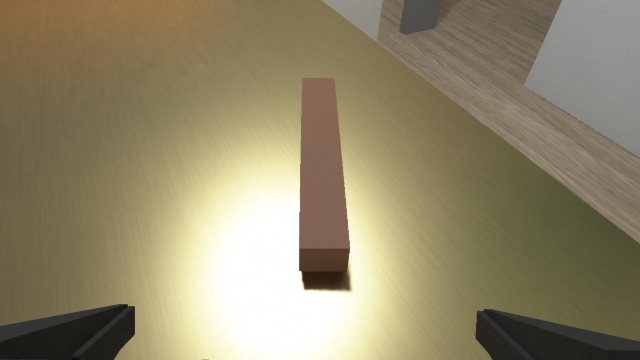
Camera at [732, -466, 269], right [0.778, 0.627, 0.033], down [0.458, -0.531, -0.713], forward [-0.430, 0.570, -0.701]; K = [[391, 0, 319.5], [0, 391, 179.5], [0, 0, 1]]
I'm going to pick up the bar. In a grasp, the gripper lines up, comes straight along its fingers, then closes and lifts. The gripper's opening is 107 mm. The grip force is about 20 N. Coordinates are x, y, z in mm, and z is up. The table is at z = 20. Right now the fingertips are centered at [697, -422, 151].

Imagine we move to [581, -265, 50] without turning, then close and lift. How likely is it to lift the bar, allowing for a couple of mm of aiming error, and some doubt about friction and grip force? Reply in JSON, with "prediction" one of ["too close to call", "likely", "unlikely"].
{"prediction": "too close to call"}

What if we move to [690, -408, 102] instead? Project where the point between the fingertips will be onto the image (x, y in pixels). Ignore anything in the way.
[315, 340]

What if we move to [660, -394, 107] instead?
[284, 273]

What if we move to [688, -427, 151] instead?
[277, 317]

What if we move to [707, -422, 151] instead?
[332, 341]

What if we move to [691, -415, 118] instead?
[306, 337]

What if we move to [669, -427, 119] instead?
[243, 325]

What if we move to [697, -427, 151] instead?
[296, 334]
